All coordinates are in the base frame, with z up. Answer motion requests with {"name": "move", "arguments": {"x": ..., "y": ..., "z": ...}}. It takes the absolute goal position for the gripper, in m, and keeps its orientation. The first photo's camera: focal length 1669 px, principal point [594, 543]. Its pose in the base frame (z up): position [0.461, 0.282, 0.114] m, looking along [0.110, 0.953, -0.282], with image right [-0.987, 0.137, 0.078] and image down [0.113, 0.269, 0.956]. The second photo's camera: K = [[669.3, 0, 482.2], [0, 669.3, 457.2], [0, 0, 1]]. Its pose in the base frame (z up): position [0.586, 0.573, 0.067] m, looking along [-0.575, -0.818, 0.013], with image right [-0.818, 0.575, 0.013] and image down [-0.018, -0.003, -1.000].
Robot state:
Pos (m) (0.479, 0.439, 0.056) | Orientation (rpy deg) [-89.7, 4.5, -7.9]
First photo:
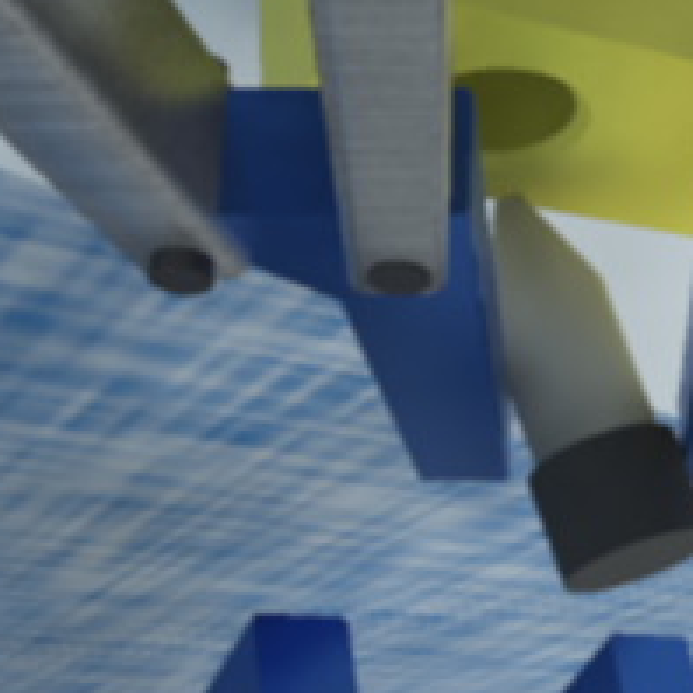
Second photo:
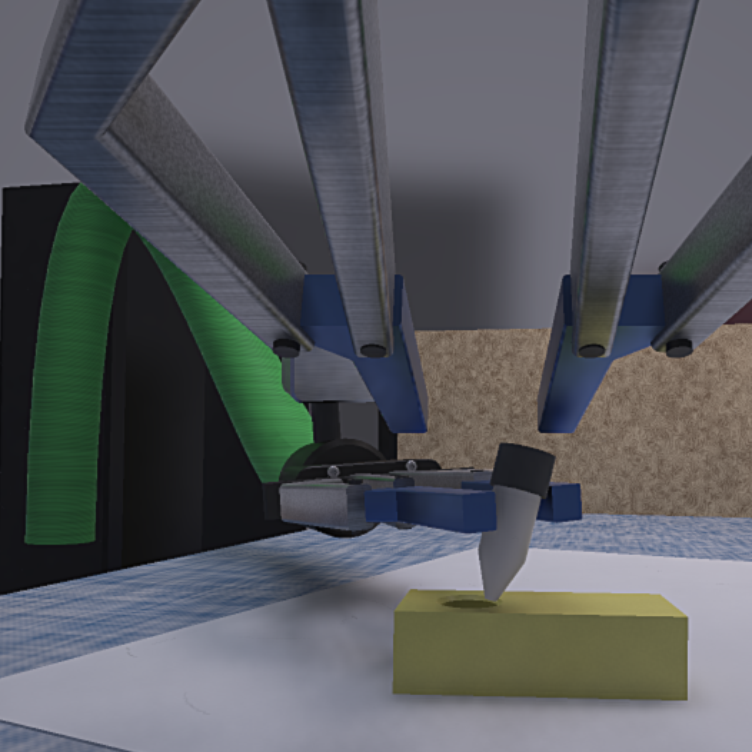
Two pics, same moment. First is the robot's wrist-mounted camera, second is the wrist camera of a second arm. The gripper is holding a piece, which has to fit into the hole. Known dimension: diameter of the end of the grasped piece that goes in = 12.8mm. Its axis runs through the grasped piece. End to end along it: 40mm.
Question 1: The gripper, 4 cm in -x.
{"name": "move", "arguments": {"x": 0.439, "y": 0.439, "z": 0.056}}
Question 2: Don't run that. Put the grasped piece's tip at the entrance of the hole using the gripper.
{"name": "move", "arguments": {"x": 0.478, "y": 0.428, "z": 0.054}}
